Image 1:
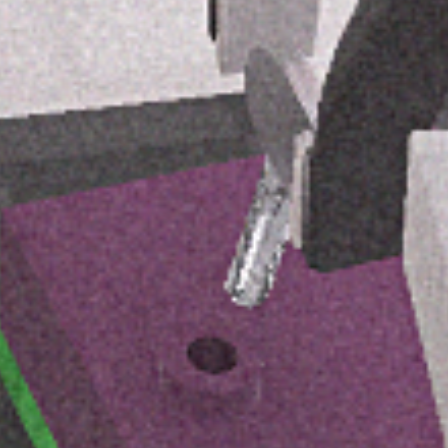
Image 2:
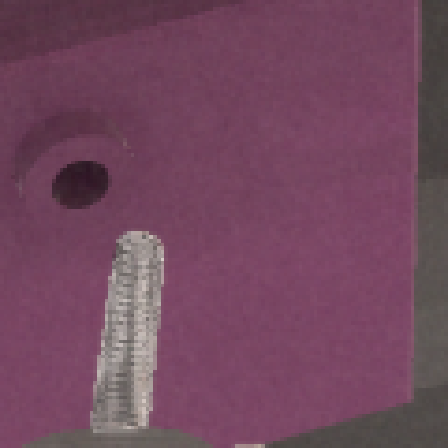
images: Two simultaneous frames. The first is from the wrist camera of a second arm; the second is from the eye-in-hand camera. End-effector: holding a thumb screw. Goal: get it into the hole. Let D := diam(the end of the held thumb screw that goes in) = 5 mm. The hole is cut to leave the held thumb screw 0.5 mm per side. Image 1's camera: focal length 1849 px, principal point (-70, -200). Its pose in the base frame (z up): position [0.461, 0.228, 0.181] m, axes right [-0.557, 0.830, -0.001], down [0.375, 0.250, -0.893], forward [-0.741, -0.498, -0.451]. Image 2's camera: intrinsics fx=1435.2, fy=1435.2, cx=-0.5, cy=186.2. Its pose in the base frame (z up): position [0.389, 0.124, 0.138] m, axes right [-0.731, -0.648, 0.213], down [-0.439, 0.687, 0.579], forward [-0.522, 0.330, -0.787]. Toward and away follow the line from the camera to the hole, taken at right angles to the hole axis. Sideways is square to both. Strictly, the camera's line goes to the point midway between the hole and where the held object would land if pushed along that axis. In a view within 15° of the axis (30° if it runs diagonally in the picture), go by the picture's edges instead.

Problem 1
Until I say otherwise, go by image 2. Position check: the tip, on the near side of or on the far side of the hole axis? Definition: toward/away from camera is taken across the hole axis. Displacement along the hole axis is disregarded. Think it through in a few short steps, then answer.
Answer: Image 2: tip at (139, 250), hole at (80, 185)
Image 1: tip at (246, 288), hole at (212, 354)
Let g be the gap along the axis, d the offset away from image 2's camera, and s the offset to the right in image 2
s ≈ 2.6 mm
In image 2 it looks 8.2 mm out along the axis: 0.63 g + 0.77 d - 0.01 s = 8.2
In image 1 it looks 3.3 mm across the axis (right is positive): 0.76 d - 0.65 s = 3.3
Solving: g = 5.0 mm, d = 6.6 mm
Answer: Far side

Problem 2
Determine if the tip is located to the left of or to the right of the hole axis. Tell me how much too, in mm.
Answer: Right, 2.6 mm

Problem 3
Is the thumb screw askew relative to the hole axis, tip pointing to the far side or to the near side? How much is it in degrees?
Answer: Far side, 8°

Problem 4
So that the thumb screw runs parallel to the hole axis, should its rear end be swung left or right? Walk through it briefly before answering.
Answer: Tip at (139, 250)
20 mm back along its center line: (123, 391)
If it were straight, that would be at (206, 391)
The difference has a component of 75.3 px left
At about 11.51 px/mm, that's 75.3 / 11.51 = 6.5 mm
Its rear end leans asin(6.5 / 20) = 19° that way, so its tip points right
Answer: Right

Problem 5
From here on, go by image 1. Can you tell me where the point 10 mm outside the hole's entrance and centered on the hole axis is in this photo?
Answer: (218, 287)

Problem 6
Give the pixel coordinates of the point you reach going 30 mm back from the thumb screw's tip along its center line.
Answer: (294, 149)

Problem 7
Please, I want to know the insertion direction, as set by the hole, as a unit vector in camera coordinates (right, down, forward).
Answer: [0.00, 0.89, 0.45]

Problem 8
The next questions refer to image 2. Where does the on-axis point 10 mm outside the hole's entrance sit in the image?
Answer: (108, 247)

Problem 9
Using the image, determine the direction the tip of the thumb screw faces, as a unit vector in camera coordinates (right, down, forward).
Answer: [0.15, -0.58, 0.80]

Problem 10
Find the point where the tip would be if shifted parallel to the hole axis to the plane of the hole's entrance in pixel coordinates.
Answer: (125, 219)

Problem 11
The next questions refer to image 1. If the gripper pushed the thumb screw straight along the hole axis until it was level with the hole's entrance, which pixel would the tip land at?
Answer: (243, 321)

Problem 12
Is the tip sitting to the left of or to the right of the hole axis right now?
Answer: Right

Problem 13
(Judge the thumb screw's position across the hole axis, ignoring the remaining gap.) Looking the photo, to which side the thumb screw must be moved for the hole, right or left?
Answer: Left
